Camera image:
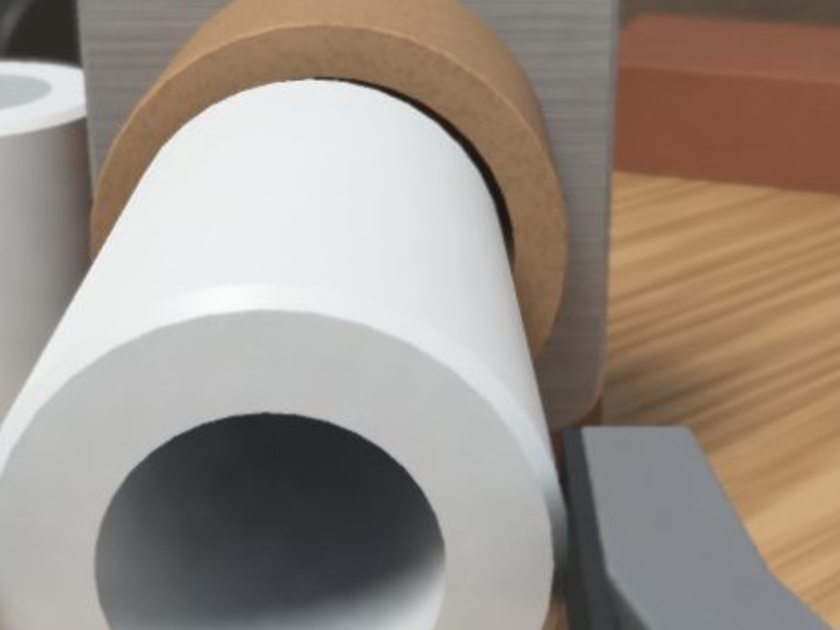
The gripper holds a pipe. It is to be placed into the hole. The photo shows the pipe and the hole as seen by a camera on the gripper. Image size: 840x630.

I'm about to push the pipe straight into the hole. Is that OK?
Not yet. Swing the pipe's back end 2.0° left, pivoting on its leading end. Shift the pipe 0.0013 m right and 0.0005 m away from the camera. Then guide it straight in.
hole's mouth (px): x=329, y=257
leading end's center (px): x=314, y=265
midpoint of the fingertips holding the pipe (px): x=283, y=488
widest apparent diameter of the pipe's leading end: 380 px
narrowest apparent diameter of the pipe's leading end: 354 px
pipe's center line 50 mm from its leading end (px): x=278, y=519
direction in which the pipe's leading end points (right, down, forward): [-0.04, -0.29, 0.96]
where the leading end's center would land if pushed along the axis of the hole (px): x=318, y=250
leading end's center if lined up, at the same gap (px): x=326, y=273
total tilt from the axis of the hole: 2.8°
